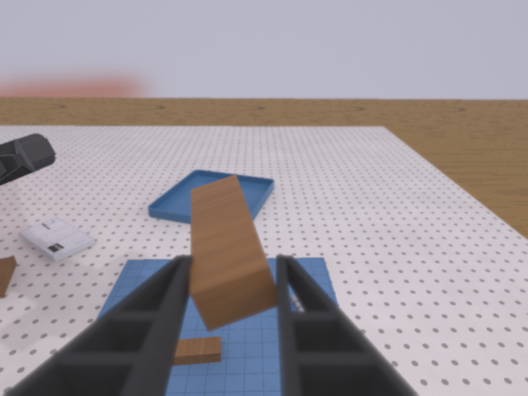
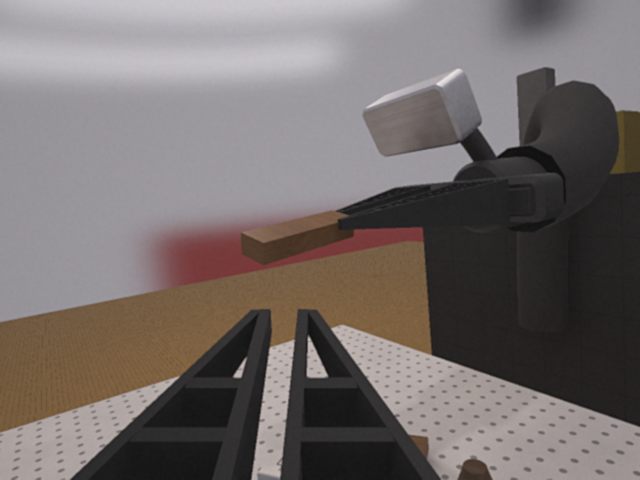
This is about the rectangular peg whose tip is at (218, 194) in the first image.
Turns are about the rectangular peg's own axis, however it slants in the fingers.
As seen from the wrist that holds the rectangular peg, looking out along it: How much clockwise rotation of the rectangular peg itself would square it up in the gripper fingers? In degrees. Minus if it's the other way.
16
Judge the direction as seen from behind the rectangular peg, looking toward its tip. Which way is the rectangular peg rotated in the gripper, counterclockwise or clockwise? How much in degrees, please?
16° counterclockwise
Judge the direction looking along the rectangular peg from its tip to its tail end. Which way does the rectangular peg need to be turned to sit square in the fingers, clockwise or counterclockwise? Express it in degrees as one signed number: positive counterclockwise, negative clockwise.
16
